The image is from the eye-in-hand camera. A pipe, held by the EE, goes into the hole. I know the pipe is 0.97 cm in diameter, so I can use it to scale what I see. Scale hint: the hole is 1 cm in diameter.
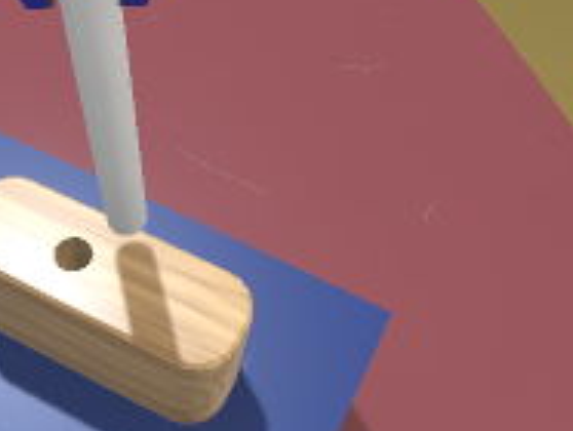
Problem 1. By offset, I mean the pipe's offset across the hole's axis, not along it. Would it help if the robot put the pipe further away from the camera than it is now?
No
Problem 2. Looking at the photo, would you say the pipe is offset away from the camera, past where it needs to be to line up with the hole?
Yes
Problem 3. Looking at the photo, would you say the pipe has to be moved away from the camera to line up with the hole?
No
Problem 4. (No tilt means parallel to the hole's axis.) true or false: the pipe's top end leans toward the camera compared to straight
true
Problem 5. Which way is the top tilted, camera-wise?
Toward the camera.
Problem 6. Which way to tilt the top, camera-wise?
Away from the camera.
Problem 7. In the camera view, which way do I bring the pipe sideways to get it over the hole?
To the left
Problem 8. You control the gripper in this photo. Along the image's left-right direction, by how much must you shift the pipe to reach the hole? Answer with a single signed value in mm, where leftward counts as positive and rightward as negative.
+14 mm
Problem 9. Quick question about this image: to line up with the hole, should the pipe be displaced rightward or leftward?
It should be displaced leftward.
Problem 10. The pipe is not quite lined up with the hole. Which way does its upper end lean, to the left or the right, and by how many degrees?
To the left, 4.1°
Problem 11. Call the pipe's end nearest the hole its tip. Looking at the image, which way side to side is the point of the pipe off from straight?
Right
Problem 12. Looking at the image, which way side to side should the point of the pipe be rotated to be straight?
Left
